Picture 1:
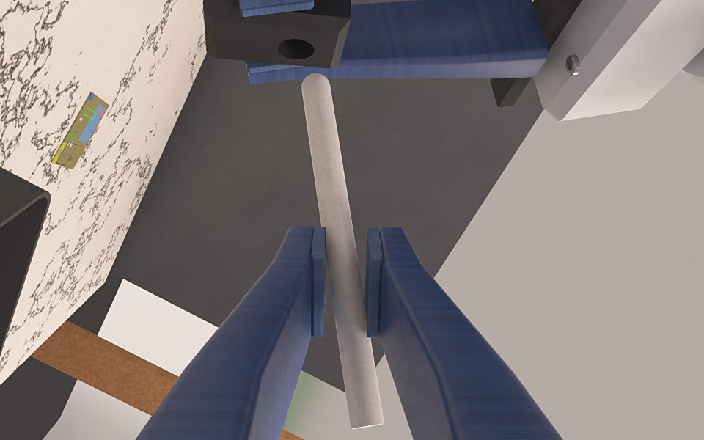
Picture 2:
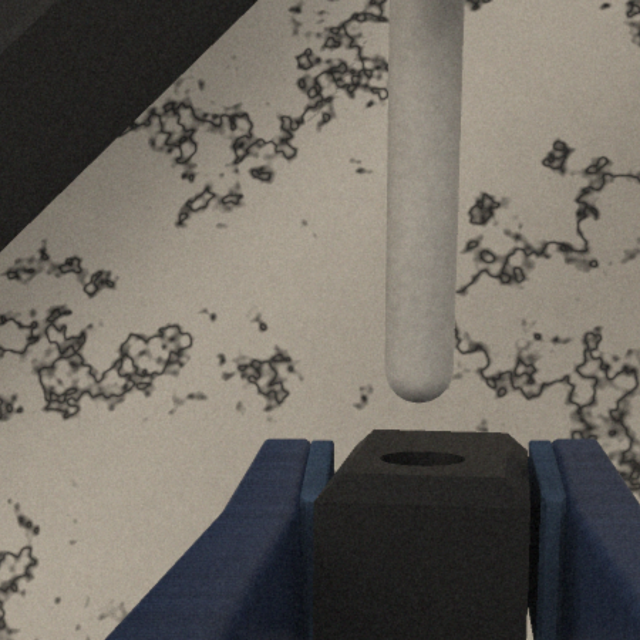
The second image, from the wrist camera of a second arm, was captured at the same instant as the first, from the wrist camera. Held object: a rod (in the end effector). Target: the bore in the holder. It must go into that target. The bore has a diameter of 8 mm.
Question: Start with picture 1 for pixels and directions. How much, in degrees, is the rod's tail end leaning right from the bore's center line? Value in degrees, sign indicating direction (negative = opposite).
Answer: 9
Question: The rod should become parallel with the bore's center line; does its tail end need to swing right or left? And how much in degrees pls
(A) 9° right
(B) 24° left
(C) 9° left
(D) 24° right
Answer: C
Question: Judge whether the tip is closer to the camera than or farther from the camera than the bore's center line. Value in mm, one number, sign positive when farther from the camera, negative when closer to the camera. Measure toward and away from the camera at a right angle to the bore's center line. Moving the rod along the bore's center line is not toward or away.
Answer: 0.5
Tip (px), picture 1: (314, 75)
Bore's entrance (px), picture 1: (295, 49)
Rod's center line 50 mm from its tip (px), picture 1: (348, 302)
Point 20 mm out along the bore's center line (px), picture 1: (292, 132)
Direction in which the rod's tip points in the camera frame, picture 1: [-0.15, -0.94, 0.32]
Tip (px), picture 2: (418, 401)
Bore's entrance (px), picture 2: (422, 458)
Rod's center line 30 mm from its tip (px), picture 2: (425, 50)
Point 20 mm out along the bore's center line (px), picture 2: (426, 240)
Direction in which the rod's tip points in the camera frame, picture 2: [-0.02, 0.95, 0.30]
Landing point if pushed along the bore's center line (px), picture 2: (417, 466)
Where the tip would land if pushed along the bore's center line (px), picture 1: (314, 51)
